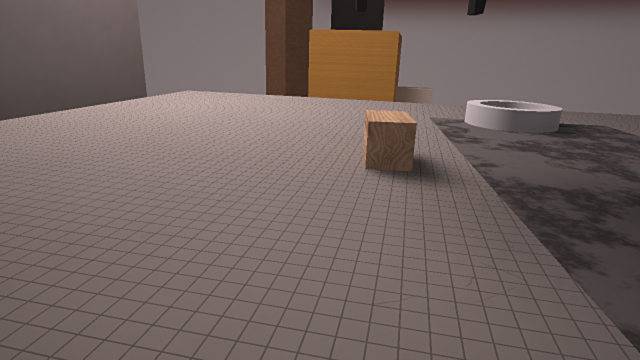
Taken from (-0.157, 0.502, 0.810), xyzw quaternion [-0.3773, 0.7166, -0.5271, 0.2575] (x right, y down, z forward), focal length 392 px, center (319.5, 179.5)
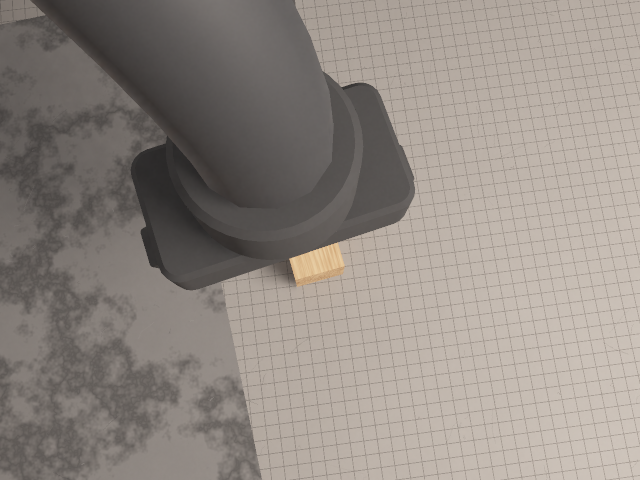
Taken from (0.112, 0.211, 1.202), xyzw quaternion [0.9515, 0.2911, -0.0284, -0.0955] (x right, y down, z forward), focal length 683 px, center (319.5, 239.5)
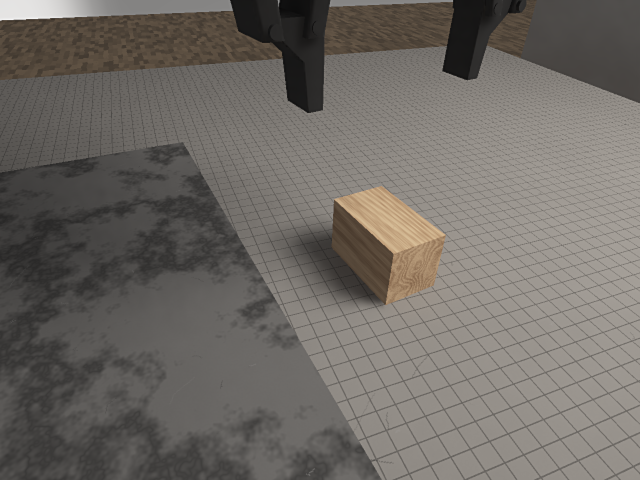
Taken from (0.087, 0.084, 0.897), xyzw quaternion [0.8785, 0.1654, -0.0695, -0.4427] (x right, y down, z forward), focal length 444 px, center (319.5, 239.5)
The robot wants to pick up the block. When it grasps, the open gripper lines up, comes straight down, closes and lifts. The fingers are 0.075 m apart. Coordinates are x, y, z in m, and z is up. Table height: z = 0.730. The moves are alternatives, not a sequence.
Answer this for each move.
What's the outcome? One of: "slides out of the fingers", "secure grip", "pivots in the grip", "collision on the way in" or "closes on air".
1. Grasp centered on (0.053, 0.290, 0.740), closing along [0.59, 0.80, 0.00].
secure grip
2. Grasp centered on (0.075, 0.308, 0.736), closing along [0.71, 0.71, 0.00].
collision on the way in
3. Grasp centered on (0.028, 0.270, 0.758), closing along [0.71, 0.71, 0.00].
collision on the way in
